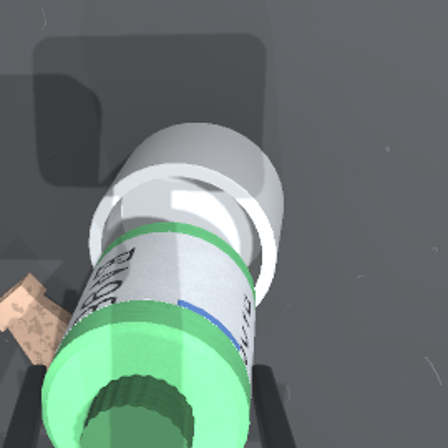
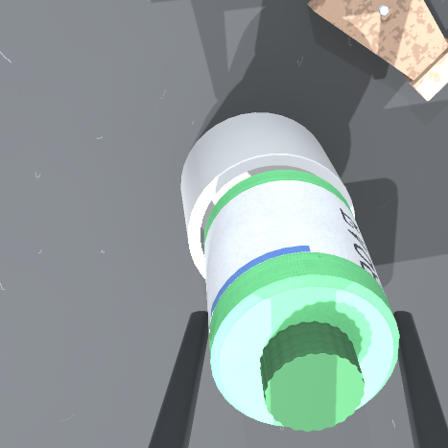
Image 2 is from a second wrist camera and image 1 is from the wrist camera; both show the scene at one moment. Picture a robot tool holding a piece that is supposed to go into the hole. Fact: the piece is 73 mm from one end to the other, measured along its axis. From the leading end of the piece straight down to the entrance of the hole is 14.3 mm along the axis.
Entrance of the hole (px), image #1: (180, 253)
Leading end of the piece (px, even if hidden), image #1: (172, 295)
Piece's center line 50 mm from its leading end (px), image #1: (149, 391)
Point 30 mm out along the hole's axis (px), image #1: (162, 301)
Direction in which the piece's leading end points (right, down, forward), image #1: [0.14, -0.40, 0.91]
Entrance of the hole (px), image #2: (273, 232)
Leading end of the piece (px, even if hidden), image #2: (279, 235)
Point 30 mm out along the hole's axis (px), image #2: (289, 279)
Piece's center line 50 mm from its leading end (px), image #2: (301, 332)
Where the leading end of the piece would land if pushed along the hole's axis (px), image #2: (272, 214)
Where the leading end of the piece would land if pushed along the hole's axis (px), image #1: (180, 273)

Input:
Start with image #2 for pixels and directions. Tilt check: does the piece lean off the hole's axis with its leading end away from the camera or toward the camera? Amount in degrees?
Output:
Toward, 1 degree

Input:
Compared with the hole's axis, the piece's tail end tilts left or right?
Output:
Left

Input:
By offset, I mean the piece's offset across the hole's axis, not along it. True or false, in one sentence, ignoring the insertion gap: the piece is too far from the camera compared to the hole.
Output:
False, it is not too far from the camera.

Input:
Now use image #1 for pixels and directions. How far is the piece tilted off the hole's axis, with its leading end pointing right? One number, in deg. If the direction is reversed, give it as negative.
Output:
-3

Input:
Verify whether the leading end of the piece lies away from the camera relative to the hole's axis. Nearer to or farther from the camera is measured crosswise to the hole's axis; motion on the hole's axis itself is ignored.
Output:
Yes

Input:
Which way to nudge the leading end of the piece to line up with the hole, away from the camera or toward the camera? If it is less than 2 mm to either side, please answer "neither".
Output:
Toward
